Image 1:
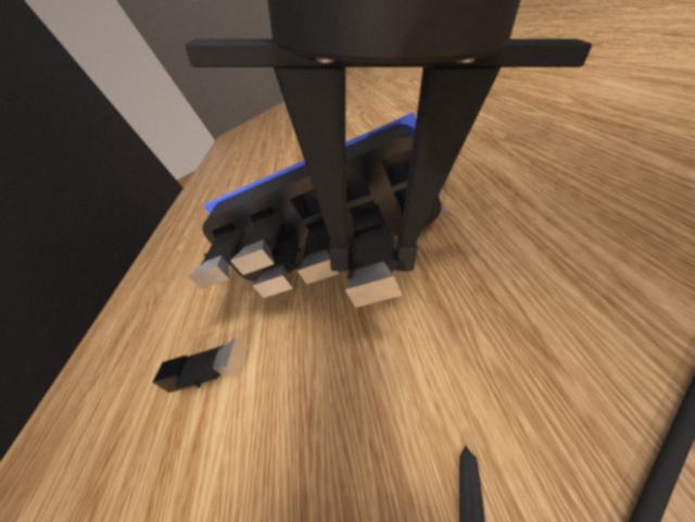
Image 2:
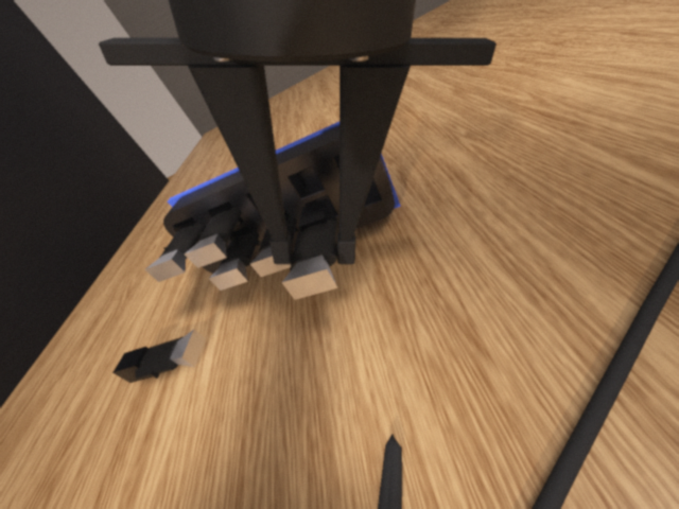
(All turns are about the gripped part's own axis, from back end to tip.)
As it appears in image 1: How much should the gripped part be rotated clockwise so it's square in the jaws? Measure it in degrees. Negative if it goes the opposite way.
23
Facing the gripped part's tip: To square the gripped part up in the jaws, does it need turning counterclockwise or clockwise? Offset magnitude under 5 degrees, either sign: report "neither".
counterclockwise
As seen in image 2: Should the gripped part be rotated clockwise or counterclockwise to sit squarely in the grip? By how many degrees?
clockwise, 23 degrees
